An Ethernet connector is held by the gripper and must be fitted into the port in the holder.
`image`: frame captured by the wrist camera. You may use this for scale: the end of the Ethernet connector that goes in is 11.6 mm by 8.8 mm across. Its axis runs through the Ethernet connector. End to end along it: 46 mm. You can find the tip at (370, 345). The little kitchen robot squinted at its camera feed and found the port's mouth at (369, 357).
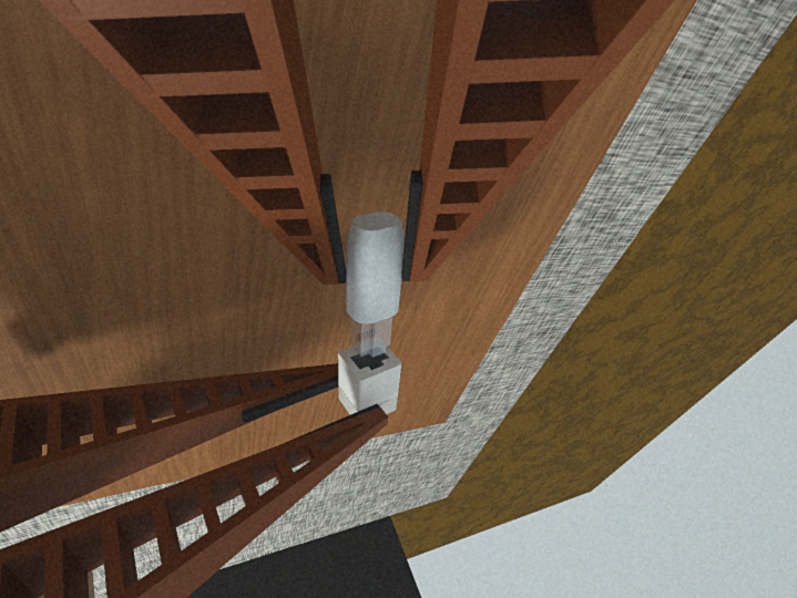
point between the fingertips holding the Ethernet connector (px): (374, 277)
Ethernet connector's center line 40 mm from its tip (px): (375, 239)
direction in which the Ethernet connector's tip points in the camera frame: [-0.03, 0.80, 0.59]
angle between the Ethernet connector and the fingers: 30.2°
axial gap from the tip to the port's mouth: 5.6 mm
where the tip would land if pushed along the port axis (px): (369, 357)
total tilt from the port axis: 0.0°
